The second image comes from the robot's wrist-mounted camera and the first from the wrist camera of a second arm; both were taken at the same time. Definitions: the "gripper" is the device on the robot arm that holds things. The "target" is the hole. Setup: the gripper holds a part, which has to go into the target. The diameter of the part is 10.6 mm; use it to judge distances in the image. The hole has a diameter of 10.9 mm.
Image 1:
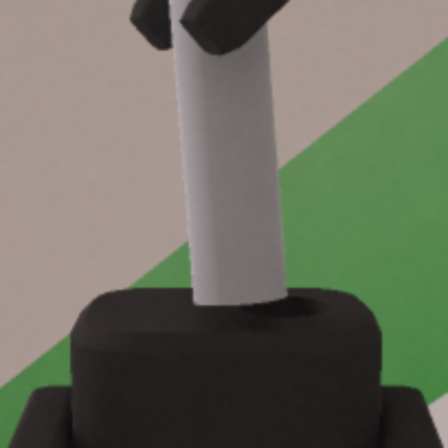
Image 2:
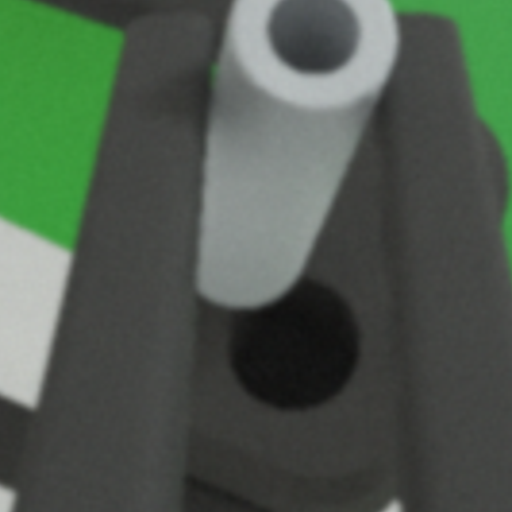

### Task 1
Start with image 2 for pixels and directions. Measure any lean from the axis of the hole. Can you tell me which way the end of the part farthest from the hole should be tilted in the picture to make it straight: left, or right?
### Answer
Left
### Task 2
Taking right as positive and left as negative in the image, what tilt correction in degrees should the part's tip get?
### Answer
8°
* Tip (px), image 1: (240, 298)
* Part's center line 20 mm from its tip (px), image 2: (268, 162)
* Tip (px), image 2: (240, 241)
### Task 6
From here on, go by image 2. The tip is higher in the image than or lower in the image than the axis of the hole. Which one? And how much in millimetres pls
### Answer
8 mm higher
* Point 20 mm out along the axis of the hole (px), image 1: (285, 138)
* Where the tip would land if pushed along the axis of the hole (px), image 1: (240, 320)
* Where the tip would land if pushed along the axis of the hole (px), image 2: (241, 249)
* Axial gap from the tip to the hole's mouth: 3 mm
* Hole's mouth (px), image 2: (293, 342)
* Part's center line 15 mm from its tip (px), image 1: (230, 166)
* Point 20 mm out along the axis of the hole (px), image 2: (291, 280)
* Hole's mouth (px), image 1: (284, 306)
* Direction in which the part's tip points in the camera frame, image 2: [-0.12, 0.46, 0.88]
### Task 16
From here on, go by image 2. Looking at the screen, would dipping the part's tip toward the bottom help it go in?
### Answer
No
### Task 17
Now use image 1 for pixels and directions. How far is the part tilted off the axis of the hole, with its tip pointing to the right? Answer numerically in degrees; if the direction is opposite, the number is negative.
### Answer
5
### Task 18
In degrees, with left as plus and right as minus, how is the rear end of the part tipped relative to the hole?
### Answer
+5°
